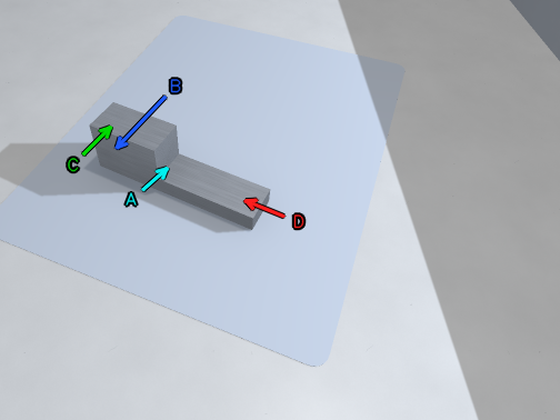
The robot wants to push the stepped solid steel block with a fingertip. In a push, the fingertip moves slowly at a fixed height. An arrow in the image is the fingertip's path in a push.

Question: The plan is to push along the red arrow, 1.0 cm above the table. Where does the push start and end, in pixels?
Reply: From (283, 216) to (246, 201)

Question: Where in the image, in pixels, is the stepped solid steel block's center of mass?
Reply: (159, 159)

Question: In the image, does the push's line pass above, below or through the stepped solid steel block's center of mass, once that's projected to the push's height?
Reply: Through it

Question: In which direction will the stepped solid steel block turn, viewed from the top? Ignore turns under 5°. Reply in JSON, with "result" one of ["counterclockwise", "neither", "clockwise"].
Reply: {"result": "neither"}
